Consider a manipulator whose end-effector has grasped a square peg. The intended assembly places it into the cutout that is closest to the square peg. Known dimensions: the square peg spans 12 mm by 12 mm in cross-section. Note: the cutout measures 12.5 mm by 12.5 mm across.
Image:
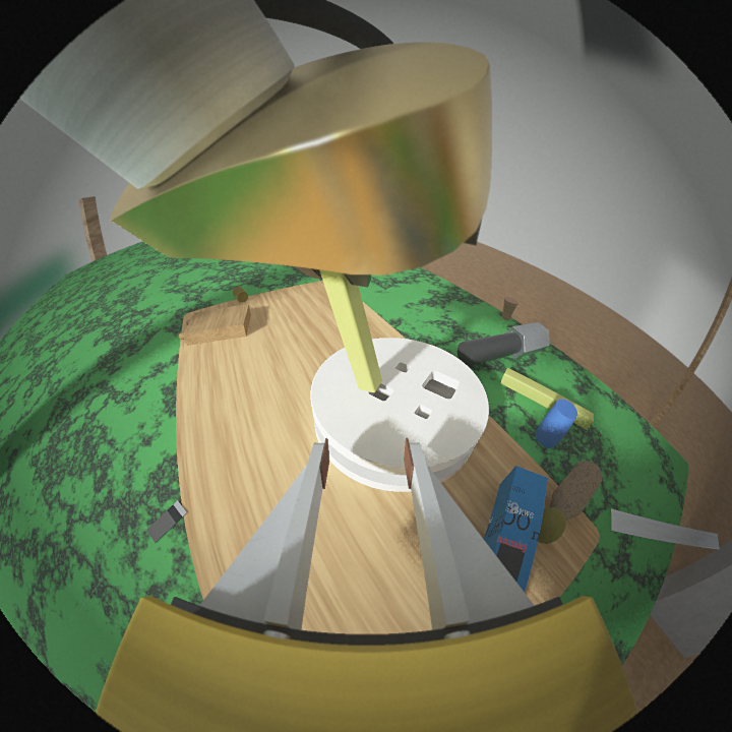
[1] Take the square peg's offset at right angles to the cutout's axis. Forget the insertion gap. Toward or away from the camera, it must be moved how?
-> Toward the camera
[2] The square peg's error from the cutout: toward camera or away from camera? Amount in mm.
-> Away from camera, 3 mm.
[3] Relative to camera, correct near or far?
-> Near
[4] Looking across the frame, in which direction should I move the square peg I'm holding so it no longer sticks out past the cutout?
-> To the right.
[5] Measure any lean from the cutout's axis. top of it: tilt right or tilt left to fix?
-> right
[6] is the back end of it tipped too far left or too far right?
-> left
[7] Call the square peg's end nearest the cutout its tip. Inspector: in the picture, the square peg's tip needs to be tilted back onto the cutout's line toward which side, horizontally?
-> Left
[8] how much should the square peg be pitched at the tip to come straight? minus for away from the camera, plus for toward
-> +2.0°
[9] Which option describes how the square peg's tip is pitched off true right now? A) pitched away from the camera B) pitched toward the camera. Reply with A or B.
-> A
